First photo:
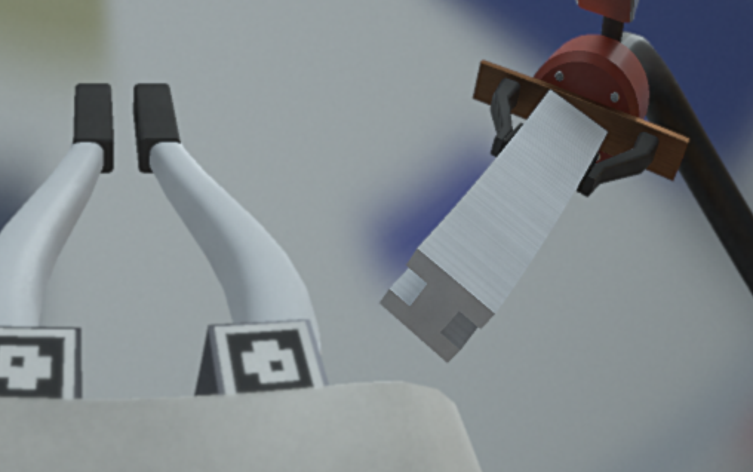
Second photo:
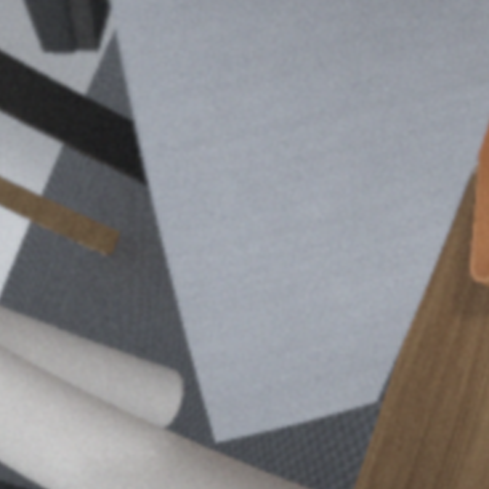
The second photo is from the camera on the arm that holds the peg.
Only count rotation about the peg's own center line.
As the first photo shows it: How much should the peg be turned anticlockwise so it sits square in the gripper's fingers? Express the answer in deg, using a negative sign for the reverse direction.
16
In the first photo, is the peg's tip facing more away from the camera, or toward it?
toward
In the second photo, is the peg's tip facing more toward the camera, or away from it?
away
